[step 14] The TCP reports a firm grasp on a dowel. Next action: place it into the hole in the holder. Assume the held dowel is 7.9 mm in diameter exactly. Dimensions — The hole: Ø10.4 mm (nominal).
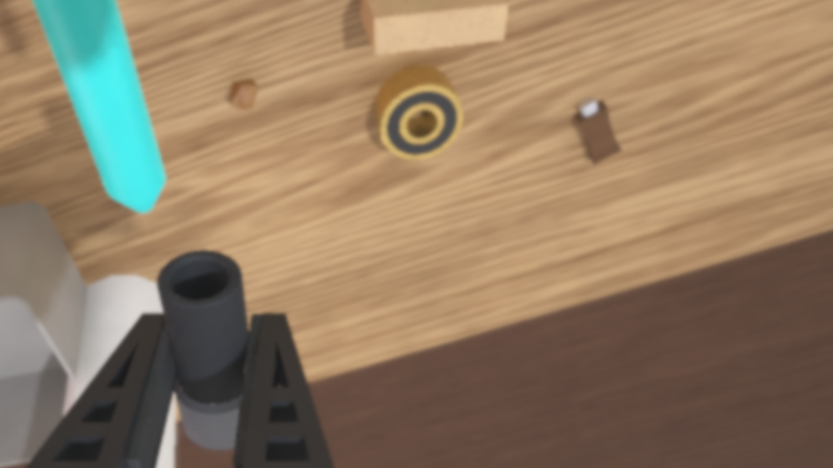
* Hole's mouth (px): [199, 276]
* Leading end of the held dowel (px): [143, 205]
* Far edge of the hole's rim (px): [194, 257]
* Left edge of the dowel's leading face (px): [133, 207]
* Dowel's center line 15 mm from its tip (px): [114, 119]
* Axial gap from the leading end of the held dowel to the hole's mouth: 27 mm
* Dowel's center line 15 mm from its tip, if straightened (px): [120, 105]
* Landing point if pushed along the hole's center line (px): [174, 339]
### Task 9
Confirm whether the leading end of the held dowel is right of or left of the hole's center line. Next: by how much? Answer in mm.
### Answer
6 mm left
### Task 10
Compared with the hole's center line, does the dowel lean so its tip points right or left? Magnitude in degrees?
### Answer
3° right
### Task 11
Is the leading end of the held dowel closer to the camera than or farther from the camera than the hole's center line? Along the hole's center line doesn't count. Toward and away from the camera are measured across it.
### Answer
Closer
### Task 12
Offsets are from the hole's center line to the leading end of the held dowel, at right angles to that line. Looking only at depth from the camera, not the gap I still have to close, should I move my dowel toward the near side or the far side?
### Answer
Toward the far side.
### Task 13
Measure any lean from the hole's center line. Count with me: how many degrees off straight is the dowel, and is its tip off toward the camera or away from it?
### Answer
10 degrees, away from the camera.
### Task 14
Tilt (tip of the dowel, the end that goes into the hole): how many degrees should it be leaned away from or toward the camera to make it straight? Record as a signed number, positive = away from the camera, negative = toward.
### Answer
-10°
